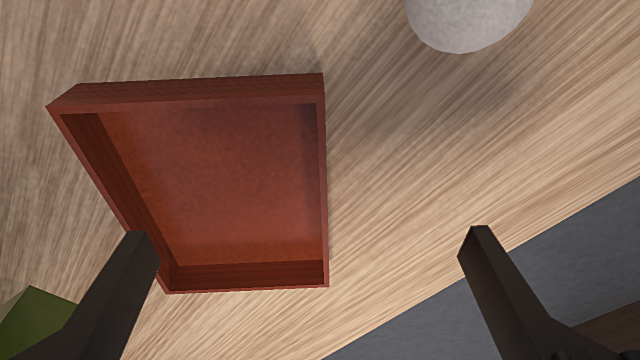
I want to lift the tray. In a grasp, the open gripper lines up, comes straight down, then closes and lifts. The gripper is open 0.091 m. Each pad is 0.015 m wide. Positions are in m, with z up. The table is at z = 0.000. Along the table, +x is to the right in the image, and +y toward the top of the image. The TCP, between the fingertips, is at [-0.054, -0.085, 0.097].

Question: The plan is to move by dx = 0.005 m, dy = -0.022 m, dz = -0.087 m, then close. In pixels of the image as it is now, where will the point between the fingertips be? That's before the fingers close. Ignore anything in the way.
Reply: [320, 144]

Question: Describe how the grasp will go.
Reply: It's held firmly, and lifts cleanly.

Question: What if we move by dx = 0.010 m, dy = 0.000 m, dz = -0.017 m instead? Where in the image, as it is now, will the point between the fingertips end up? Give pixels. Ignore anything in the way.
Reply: [340, 202]

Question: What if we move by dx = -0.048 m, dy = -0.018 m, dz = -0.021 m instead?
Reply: [183, 233]
